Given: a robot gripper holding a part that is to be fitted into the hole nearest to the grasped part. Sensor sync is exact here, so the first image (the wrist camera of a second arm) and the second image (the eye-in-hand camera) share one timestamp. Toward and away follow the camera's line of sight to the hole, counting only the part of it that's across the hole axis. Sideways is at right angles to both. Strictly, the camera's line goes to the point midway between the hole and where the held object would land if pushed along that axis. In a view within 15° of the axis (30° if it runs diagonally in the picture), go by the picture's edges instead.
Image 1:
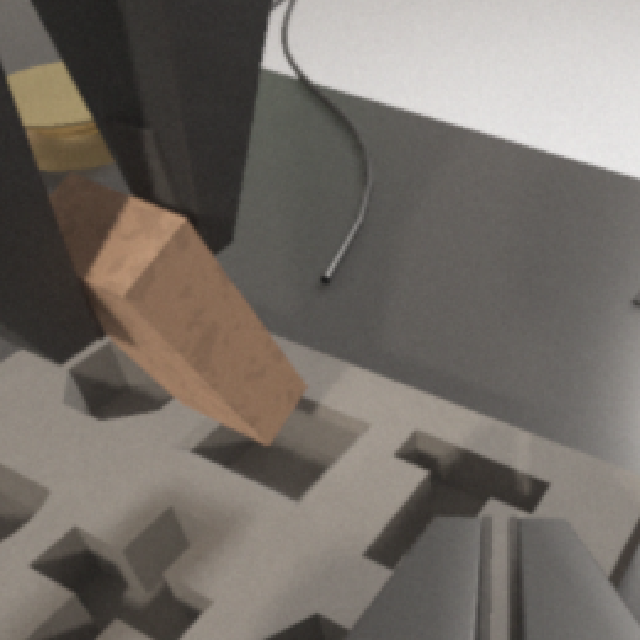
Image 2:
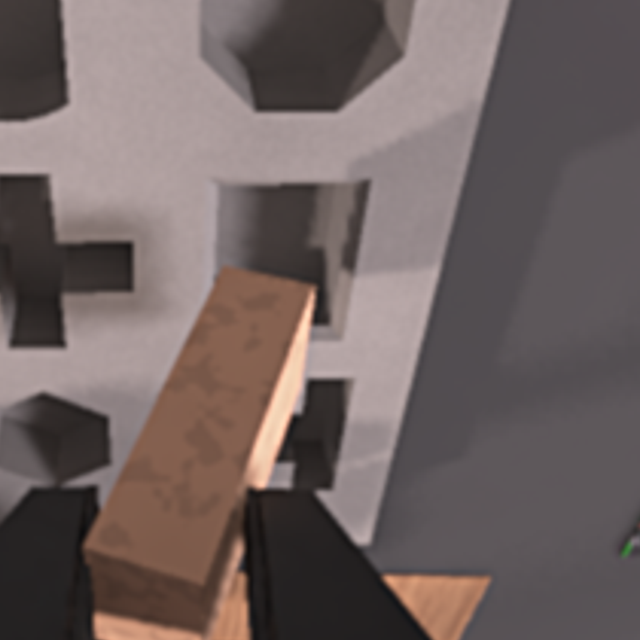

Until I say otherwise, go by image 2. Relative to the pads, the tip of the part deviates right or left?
right

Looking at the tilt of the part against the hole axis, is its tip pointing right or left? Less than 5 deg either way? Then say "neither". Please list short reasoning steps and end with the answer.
Tip at (263, 328)
30 mm back along its center line: (198, 485)
If it were straight, that would be at (287, 485)
The difference has a component of 88.9 px left
At about 8.09 px/mm, that's 88.9 / 8.09 = 11.0 mm
Its tail end leans asin(11.0 / 30) = 22° that way, so its tip points right
So: right

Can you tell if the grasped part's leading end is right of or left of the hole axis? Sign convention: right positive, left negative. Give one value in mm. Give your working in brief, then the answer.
Tip at (263, 328), hole at (279, 266)
Gap along the axis ≈ 14.9 mm
Pushed straight in, it lands at (254, 268)
Its miss has a component of 25.7 px left
Scale that way ≈ 6.31 px/mm
Offset = 25.7 / 6.31 = 4.1 mm
So: -4.1

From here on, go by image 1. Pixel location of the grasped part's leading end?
(244, 395)

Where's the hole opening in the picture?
(273, 436)

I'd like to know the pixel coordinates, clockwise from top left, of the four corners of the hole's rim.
(186, 444), (255, 384), (359, 427), (295, 495)

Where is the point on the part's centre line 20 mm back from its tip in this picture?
(195, 341)

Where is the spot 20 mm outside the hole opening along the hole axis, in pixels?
(252, 361)

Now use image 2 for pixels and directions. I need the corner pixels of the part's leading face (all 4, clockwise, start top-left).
(223, 264), (315, 285), (300, 386), (218, 365)

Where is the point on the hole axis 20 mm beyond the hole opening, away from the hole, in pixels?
(295, 349)

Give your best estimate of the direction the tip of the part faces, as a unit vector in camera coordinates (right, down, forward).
[0.33, -0.68, 0.65]

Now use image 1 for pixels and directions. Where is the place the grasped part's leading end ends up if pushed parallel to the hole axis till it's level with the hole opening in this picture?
(261, 449)
